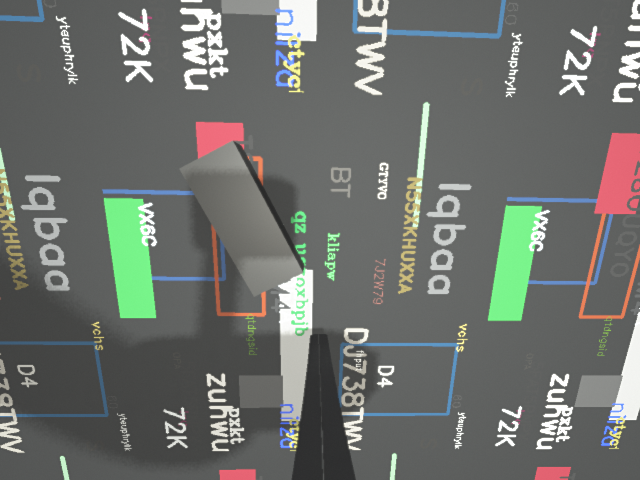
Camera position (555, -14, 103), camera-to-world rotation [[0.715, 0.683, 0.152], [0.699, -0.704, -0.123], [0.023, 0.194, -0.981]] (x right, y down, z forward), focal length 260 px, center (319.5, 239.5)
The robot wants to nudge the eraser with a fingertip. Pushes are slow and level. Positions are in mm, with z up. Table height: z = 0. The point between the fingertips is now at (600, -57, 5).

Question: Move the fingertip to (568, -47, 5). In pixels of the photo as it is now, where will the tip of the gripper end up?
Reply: (278, 272)

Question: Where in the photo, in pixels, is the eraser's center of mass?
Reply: (247, 221)

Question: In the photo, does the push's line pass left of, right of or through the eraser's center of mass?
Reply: Through it

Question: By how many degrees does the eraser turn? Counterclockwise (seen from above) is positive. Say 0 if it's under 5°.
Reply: 0
